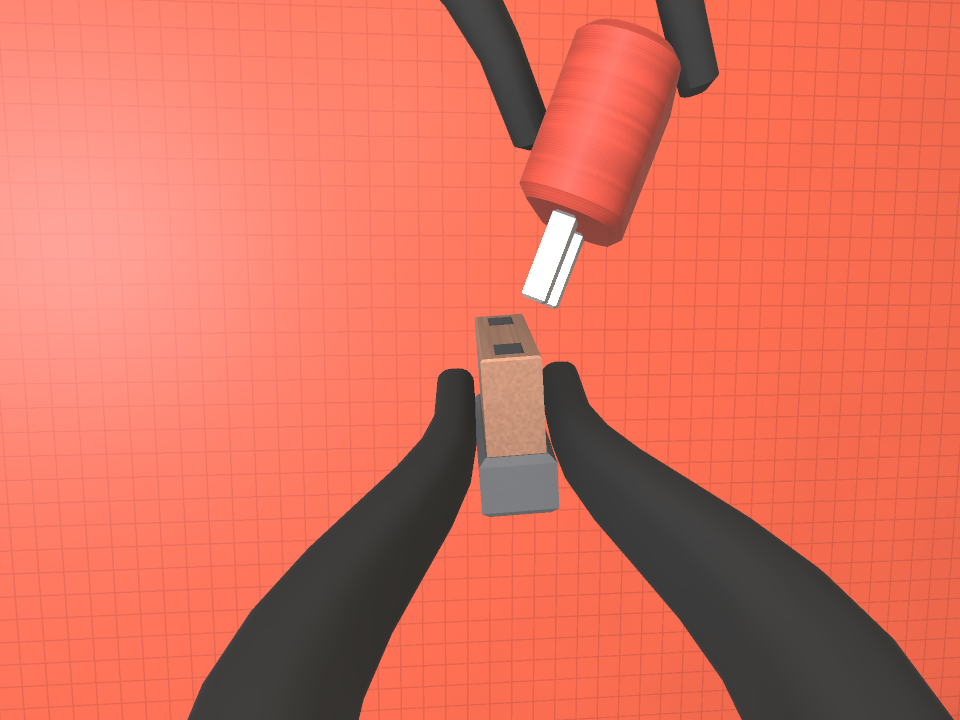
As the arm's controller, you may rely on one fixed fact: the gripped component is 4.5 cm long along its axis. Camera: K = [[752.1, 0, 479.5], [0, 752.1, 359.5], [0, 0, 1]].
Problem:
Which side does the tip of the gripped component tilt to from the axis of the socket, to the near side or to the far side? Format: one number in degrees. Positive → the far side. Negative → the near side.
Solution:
-11
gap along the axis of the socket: 4.0 mm
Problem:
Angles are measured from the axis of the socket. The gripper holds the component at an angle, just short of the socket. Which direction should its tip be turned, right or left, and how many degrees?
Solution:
Right, 24 degrees
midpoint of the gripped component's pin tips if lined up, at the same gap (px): (502, 312)
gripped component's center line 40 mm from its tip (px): (621, 94)
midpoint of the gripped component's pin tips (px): (540, 303)
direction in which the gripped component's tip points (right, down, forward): [-0.35, 0.93, 0.09]
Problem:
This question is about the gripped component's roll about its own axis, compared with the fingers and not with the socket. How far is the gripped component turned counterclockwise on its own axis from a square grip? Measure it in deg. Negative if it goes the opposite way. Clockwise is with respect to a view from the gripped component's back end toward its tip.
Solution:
9
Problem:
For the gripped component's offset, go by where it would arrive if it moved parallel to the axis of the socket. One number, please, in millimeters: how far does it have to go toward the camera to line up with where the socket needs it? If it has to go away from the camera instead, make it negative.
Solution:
+5.9 mm
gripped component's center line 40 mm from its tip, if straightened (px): (529, 72)
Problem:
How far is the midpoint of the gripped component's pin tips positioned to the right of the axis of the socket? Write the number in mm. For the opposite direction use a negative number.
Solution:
7.0
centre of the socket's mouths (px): (504, 333)
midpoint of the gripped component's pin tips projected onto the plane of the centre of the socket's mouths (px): (541, 324)
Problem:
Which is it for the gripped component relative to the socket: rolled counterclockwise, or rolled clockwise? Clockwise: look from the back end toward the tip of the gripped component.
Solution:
clockwise
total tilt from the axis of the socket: 26 deg
